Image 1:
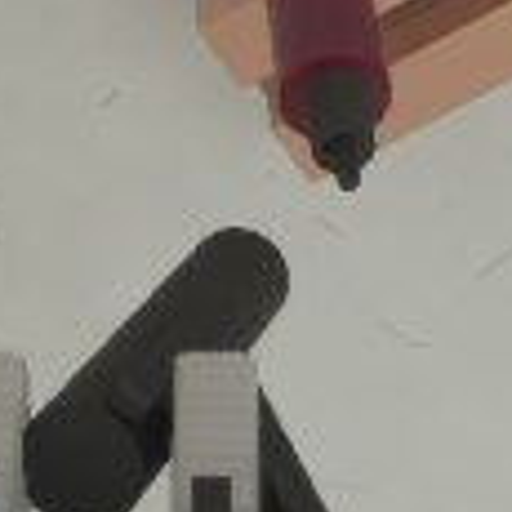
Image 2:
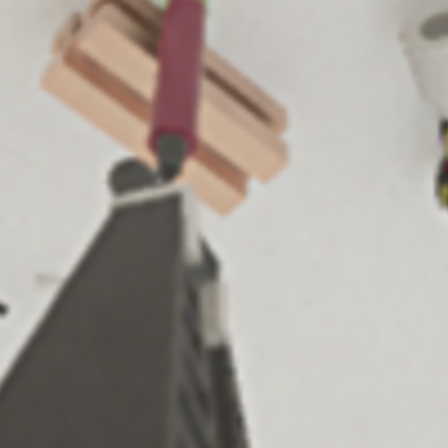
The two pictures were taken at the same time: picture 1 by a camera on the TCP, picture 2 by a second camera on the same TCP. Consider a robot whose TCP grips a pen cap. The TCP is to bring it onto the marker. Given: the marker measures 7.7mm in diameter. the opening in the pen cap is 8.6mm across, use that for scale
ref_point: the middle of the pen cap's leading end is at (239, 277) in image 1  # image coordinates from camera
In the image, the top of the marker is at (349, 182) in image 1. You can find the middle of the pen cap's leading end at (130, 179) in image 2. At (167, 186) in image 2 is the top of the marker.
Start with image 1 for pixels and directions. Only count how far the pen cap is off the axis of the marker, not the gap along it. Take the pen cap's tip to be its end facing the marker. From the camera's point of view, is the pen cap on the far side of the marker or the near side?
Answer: The far side
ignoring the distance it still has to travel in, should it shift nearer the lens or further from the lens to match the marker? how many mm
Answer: nearer the lens, 2.4 mm
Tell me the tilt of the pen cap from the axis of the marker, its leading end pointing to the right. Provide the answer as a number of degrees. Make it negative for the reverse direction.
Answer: 14
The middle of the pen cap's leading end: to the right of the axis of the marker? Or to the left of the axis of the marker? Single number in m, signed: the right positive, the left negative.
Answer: -0.0125
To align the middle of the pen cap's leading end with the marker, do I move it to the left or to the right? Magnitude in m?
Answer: 0.0125 m right
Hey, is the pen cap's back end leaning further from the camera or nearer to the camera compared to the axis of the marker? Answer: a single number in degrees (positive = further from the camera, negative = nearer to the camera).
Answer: -23
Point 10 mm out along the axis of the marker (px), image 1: (358, 239)
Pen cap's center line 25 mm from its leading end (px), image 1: (176, 352)
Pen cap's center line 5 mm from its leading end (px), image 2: (134, 186)
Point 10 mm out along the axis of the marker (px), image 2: (164, 214)
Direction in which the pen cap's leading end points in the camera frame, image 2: [-0.24, -0.28, 0.93]
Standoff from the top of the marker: 0.0107 m
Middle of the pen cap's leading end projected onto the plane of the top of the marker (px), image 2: (134, 150)
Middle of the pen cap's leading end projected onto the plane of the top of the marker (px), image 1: (233, 216)
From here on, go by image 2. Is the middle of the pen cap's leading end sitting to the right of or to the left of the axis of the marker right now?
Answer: Left
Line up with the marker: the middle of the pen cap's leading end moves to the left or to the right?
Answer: Right
